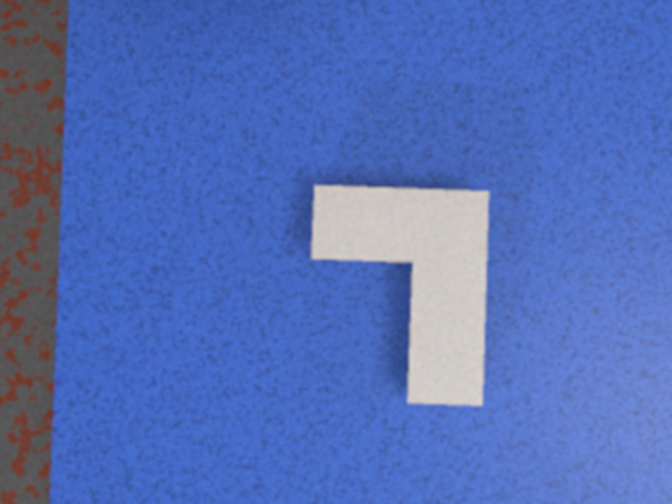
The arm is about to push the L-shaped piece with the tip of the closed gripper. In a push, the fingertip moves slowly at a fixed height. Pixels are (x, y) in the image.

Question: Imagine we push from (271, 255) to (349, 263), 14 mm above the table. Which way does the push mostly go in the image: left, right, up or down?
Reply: right

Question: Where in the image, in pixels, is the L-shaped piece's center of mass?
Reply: (420, 272)

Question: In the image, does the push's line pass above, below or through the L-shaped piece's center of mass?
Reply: Through it

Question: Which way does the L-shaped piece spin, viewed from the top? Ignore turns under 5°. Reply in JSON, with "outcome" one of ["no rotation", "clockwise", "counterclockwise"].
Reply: {"outcome": "no rotation"}
